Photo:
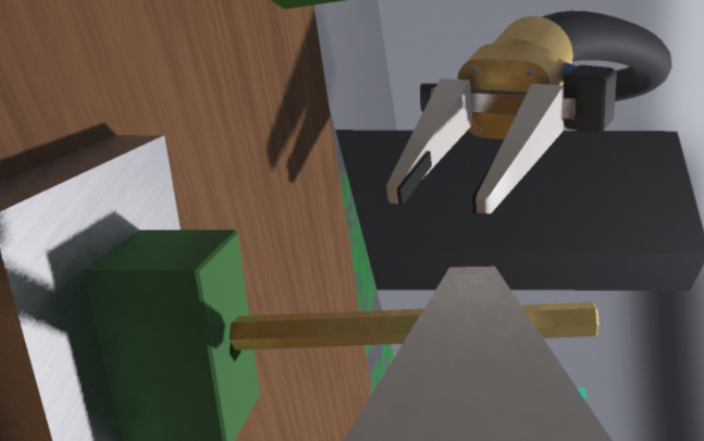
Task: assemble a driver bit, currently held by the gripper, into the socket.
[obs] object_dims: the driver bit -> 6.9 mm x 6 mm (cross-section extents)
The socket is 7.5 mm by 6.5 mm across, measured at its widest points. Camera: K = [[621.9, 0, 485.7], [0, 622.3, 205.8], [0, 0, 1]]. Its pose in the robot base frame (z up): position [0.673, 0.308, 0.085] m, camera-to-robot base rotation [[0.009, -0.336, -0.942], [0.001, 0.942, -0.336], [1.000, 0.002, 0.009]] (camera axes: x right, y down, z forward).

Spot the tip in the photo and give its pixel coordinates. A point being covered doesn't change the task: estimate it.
x=235, y=333
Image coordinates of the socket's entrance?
x=235, y=344
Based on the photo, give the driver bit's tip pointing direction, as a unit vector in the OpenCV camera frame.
[-1.00, 0.04, 0.01]
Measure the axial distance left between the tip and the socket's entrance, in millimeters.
3
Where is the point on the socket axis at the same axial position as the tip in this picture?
x=248, y=344
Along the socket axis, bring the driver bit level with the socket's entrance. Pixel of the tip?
x=221, y=333
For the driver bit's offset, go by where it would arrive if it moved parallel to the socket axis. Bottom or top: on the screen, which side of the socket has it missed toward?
top
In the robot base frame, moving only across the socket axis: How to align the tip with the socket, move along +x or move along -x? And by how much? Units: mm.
8 mm -x
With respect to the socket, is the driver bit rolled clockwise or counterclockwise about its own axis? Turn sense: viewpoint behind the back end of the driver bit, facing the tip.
Clockwise
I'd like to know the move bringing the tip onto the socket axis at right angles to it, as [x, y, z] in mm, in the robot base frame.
[-8.3, 1.2, 0.0]
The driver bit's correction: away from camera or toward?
Away from the camera.
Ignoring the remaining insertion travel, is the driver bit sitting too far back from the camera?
No.
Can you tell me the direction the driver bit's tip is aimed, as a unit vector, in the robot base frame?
[-0.03, 0.03, -1.00]
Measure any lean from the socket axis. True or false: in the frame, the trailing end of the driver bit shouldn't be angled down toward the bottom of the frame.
False
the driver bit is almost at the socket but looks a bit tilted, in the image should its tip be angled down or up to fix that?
its tip should be angled up.
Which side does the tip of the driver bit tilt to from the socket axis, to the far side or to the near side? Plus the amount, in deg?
1° to the far side
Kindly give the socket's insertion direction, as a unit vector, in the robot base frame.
[0.00, 0.00, -1.00]
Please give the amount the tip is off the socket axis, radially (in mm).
8
